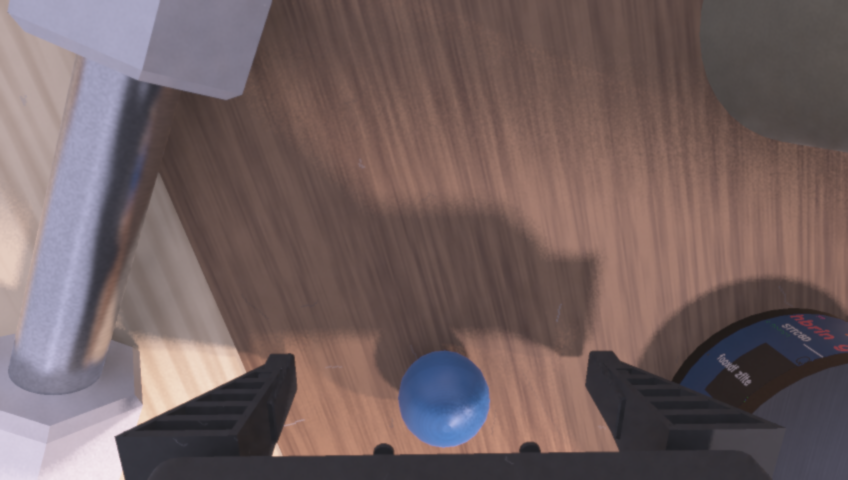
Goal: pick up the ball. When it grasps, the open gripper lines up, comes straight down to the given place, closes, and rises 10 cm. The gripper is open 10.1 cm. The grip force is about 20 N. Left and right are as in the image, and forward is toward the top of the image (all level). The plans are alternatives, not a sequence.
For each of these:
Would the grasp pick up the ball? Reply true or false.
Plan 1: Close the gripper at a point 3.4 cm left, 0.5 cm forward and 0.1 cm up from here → false
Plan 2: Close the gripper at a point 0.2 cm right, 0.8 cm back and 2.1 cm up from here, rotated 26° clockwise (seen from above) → false
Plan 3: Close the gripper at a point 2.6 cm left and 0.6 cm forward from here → false
